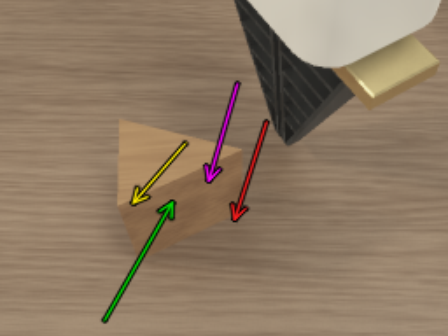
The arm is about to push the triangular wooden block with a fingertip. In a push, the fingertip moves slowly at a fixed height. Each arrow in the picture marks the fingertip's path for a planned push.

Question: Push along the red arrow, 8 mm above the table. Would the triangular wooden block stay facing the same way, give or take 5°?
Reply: No.
